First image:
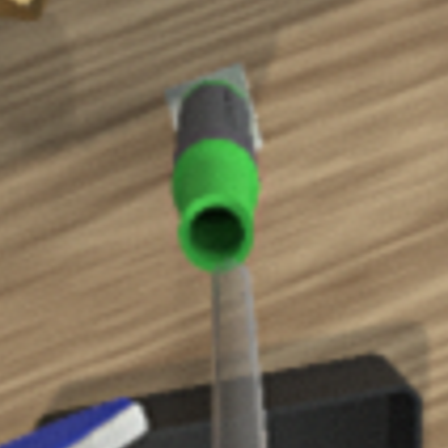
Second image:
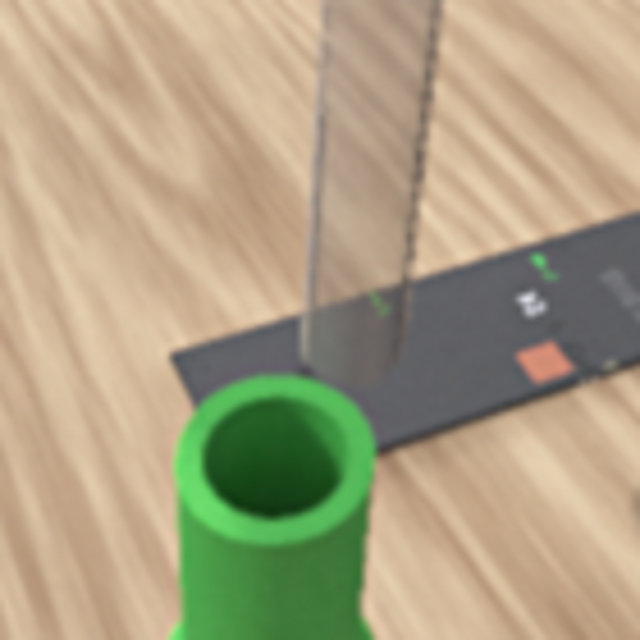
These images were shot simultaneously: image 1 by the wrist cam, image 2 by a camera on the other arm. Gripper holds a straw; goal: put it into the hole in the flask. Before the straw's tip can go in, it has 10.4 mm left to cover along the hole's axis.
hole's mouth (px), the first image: (216, 234)
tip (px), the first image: (231, 280)
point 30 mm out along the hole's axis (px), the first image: (217, 280)
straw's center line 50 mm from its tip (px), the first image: (236, 377)
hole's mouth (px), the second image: (275, 456)
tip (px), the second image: (353, 345)
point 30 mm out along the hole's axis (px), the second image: (281, 220)
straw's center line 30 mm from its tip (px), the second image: (375, 87)
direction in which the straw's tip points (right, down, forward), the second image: [-0.12, 0.77, 0.62]
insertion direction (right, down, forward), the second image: [-0.11, 0.77, 0.63]
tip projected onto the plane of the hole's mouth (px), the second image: (348, 419)
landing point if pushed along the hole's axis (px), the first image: (230, 264)

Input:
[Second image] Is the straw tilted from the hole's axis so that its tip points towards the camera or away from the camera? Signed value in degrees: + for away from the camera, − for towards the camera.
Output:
0

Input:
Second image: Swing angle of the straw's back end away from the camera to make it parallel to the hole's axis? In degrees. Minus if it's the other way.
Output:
0

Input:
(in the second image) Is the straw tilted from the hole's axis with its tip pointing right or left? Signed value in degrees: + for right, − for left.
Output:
-1

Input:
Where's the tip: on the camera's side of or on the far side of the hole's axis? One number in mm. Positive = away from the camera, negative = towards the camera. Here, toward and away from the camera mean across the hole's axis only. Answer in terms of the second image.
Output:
4.1

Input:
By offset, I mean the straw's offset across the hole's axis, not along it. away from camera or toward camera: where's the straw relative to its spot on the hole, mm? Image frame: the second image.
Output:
away from camera, 4.1 mm

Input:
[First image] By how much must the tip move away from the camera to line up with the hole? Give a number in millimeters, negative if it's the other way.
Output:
-6.9

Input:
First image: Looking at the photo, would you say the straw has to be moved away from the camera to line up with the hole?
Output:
No
